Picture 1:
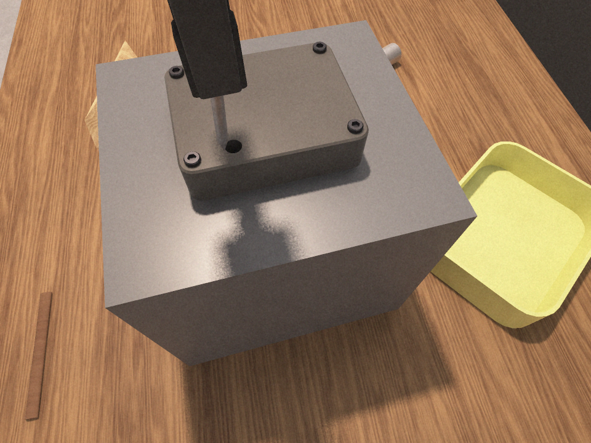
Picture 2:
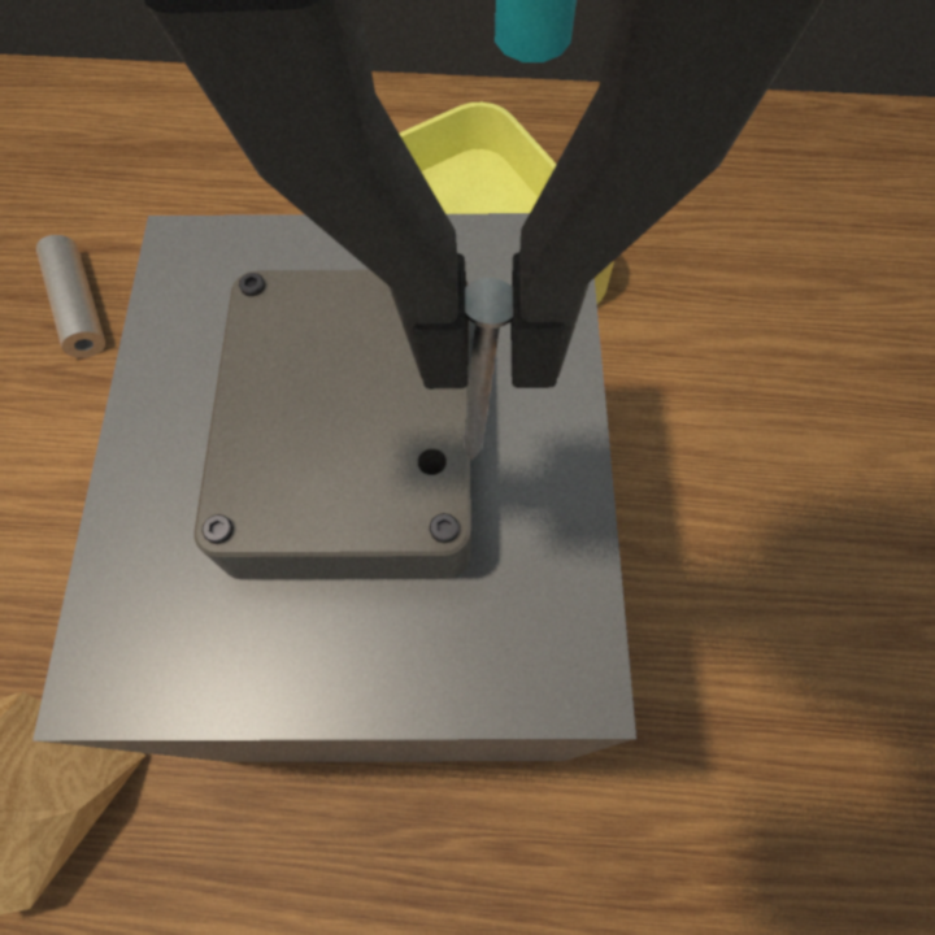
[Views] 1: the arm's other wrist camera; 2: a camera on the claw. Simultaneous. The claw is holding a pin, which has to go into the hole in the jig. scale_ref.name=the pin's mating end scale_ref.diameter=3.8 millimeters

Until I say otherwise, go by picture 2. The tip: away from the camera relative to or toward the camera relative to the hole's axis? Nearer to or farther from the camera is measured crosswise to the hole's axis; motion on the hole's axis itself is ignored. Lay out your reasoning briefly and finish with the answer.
Picture 2: tip at [471, 458], hole at [432, 461]
Picture 1: tip at [224, 149], hole at [233, 146]
Let g be the gap along the axis, d the offset away from picture 2's camera, and s the offset to the right in picture 2
s ≈ 8.3 mm
In picture 2 it looks -0.3 mm out along the axis: 0.41 g + 0.91 d - 0.06 s = -0.3
In picture 1 it looks -0.5 mm out along the axis: 0.65 g + 0.07 d - 0.76 s = -0.5
Solving: g = 9.4 mm, d = -4.0 mm
Final answer: toward

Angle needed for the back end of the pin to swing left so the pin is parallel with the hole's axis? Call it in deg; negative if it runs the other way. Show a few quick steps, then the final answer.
Tip at [471, 458]
30 mm back along its center line: [481, 375]
If it were straight, that would be at [471, 383]
The difference has a component of 10.4 px right
At about 6.01 px/mm, that's 10.4 / 6.01 = 1.7 mm
Its back end leans asin(1.7 / 30) = 3° that way, so its tip points left
Final answer: 3

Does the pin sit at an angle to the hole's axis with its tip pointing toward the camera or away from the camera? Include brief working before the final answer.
Tip at [471, 458]
30 mm back along its center line: [481, 375]
If it were straight, that would be at [471, 383]
The difference has a component of 8.2 px away from the camera
At about 5.22 px/mm, that's 8.2 / 5.22 = 1.6 mm
Its back end leans asin(1.6 / 30) = 3° that way, so its tip points toward the camera
Final answer: toward

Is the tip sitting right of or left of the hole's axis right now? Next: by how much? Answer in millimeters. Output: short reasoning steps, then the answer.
Tip at [471, 458], hole at [432, 461]
Gap along the axis ≈ 9.4 mm
Pushed straight in, it lands at [471, 476]
Its miss has a component of 38.5 px right
Scale that way ≈ 4.63 px/mm
Offset = 38.5 / 4.63 = 8.3 mm
Final answer: right, 8.3 mm

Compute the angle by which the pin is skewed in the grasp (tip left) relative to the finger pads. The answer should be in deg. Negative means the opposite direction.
5
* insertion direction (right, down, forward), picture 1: [-0.01, 0.48, 0.88]
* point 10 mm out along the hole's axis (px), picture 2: [429, 441]
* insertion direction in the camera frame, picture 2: [0.01, 0.40, 0.92]
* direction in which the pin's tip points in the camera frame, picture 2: [-0.05, 0.45, 0.89]
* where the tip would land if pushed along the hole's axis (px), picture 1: [227, 166]

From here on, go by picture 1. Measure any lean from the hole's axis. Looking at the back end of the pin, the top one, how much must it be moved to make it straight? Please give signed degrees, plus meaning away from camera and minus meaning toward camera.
+3°
